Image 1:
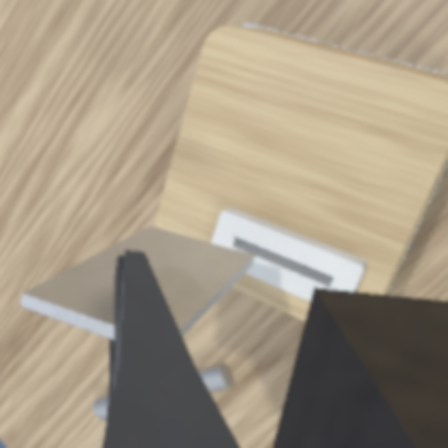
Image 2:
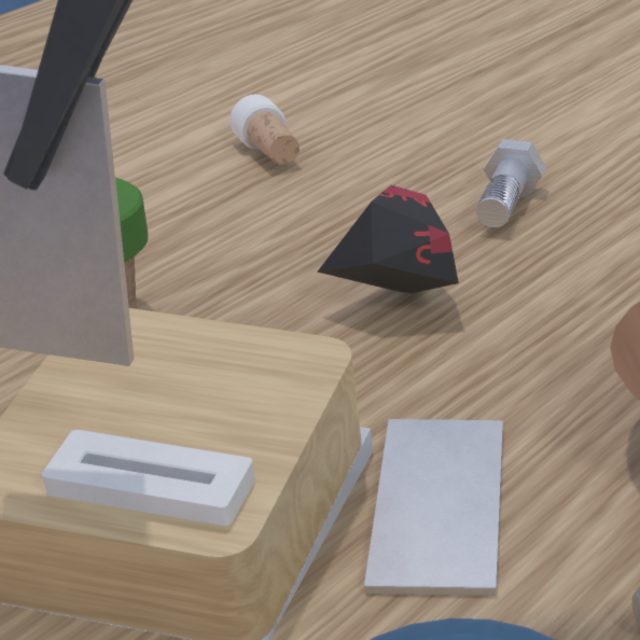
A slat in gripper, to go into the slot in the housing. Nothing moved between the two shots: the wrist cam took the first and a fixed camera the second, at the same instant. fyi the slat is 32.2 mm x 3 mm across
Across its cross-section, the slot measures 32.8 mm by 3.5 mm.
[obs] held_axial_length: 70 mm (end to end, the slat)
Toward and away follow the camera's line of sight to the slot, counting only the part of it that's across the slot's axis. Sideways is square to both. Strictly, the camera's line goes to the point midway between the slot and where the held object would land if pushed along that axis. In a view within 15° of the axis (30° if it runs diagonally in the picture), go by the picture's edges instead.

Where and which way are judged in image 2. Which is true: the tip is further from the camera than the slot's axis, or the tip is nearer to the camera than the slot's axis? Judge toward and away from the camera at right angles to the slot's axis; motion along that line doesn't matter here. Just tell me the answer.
Further
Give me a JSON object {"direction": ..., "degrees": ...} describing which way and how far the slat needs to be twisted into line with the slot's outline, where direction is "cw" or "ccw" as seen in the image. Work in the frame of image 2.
{"direction": "cw", "degrees": 6}
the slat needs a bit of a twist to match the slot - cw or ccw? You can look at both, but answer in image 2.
cw
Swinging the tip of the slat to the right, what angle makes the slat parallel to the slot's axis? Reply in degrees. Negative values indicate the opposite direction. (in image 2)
6
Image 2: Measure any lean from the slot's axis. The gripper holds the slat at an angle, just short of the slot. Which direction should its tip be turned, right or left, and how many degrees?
Right, 6 degrees
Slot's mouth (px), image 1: (280,261)
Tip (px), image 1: (199,244)
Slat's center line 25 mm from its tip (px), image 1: (169,266)
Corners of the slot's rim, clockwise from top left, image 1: (234,236), (333,277), (329,287), (231,246)
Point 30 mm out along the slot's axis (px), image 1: (247,289)
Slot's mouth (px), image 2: (147,467)
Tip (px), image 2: (62,353)
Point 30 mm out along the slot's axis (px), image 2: (123,367)
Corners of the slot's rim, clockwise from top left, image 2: (86,451), (215,473), (209,483), (79,461)
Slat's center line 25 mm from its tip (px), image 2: (49,261)
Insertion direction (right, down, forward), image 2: [0.02, 0.76, 0.65]
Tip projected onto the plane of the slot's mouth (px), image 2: (86,440)
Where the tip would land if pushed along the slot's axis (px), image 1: (233,224)
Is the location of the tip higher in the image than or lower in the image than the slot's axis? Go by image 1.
Higher
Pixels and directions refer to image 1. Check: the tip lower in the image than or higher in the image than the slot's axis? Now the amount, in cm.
1.0 cm higher
